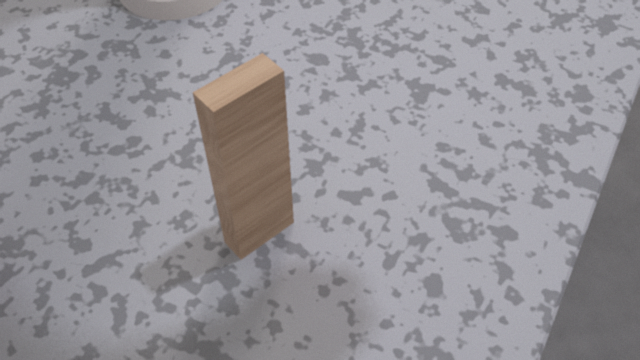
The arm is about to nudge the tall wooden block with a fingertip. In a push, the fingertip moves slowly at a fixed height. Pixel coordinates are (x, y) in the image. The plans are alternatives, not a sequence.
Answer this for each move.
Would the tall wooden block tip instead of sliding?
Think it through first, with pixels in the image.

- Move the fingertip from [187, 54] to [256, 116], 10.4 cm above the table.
Center of mass: [250, 167]
The push is 10.4 cm up, and the edge of the base is 0.8 cm past the center of mass.
Tipping takes table friction over about 0.1, and most tables have more.
Answer: Yes.

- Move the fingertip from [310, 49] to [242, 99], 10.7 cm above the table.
Center of mass: [250, 167]
The push is 10.7 cm up, and the edge of the base is 1.9 cm past the center of mass.
Tipping takes table friction over about 0.2, and most tables have more.
Answer: Yes.
